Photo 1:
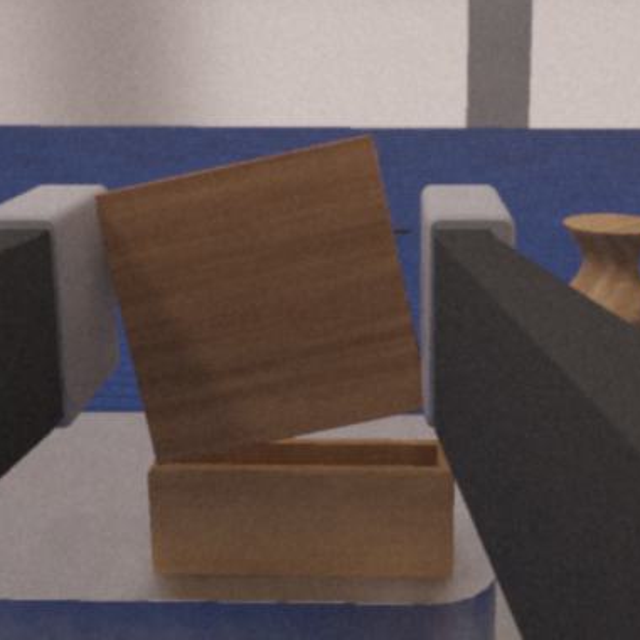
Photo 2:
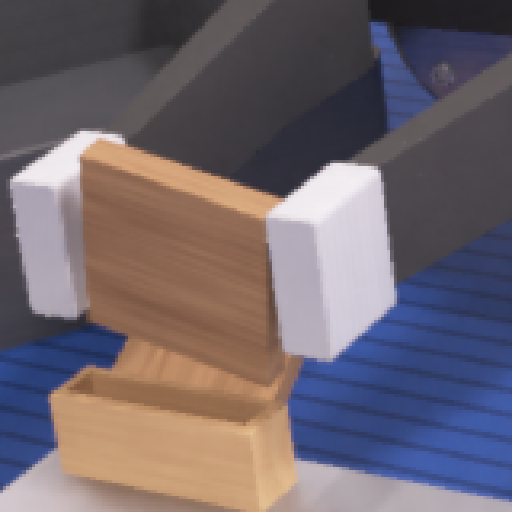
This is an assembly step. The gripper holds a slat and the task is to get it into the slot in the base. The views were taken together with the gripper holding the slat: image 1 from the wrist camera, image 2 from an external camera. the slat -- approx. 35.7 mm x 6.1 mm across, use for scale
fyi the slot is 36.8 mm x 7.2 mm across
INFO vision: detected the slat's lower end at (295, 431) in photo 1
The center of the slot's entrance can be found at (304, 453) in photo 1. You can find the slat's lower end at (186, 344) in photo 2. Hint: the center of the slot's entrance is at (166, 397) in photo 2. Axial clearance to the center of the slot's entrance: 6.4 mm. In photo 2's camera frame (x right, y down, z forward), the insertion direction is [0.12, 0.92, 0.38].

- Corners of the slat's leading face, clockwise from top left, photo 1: (168, 452), (429, 398), (430, 408), (157, 466)
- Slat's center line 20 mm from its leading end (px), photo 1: (261, 282)
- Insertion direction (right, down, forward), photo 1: [0.00, 0.98, 0.22]
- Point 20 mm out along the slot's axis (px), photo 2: (149, 291)
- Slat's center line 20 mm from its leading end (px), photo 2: (183, 251)
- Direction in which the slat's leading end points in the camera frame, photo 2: [0.01, 0.81, 0.58]
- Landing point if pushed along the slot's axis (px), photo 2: (191, 378)
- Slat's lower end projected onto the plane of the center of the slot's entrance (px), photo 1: (296, 477)

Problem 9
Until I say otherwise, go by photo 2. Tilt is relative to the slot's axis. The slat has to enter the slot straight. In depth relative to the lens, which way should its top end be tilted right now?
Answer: Away from the lens

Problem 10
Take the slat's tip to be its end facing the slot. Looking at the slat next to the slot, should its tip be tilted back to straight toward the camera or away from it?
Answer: Its tip should be tilted back toward the camera.

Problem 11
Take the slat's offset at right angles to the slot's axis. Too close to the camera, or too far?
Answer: Too far.

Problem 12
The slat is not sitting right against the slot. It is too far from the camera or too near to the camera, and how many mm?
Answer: Too far from the camera, by 6 mm.

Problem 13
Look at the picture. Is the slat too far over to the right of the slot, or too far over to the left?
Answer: right

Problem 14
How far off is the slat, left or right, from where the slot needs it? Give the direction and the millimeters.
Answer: 5 mm right

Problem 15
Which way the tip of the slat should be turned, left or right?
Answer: It should be turned to the right.

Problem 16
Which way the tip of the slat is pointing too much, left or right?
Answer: It points too much to the left.

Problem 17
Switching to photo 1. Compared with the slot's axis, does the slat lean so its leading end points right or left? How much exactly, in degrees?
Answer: 11 deg right

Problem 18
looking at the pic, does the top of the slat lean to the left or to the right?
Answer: left
